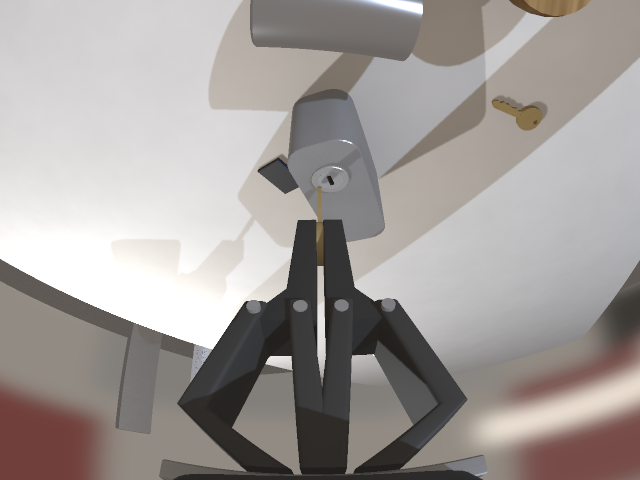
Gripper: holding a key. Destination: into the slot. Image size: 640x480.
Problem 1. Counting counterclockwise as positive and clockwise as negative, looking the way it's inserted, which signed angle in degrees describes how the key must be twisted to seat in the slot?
19°
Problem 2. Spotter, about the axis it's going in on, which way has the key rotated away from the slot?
Clockwise
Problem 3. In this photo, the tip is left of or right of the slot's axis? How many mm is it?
5.8 mm left
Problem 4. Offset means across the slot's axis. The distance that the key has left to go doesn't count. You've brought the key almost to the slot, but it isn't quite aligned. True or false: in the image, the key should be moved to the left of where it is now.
False
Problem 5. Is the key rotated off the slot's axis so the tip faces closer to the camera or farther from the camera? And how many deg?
0°
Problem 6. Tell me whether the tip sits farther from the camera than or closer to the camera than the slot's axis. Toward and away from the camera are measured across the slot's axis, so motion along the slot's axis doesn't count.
Farther
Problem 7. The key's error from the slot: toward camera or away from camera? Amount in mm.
Away from camera, 3.3 mm.
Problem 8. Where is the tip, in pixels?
(319, 187)
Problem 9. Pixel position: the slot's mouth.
(330, 180)
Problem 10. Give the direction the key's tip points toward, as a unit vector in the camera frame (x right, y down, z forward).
[-0.01, -0.83, 0.56]
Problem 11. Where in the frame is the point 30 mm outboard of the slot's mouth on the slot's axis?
(332, 229)
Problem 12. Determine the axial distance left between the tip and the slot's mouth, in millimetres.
1.8
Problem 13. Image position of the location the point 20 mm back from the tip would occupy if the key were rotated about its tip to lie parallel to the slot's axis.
(319, 219)
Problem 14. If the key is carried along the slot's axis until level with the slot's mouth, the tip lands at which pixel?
(319, 185)
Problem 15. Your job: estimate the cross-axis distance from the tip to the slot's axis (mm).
6.7
